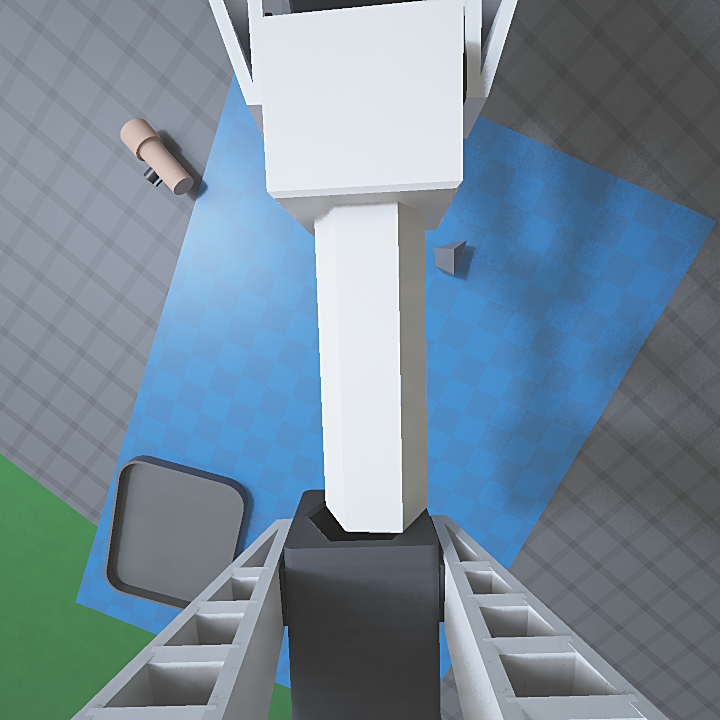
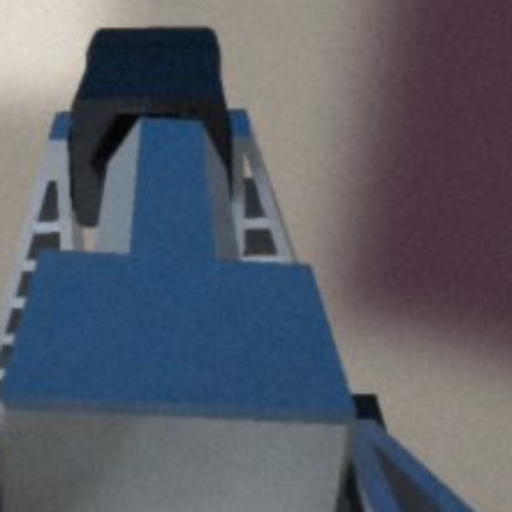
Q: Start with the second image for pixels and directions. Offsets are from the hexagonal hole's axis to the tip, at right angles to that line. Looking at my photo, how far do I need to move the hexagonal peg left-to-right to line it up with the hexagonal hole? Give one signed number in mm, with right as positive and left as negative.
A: -4.0 mm
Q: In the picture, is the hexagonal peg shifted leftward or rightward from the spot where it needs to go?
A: It's shifted rightward.
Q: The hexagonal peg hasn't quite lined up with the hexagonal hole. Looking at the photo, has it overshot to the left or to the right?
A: It has overshot to the right.
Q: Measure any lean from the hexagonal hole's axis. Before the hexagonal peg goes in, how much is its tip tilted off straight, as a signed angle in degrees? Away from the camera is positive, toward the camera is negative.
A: -2.4°
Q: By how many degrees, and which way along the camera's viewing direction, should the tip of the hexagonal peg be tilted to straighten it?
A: 2.4° away from the camera
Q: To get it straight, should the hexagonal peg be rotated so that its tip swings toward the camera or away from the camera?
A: Away from the camera
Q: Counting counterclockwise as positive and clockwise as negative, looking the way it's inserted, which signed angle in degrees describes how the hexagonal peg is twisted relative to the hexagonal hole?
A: -4.8°
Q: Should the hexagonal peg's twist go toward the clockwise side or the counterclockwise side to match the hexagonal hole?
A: counterclockwise
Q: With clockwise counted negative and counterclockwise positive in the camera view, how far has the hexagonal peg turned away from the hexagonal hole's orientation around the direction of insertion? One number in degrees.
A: -4.8°
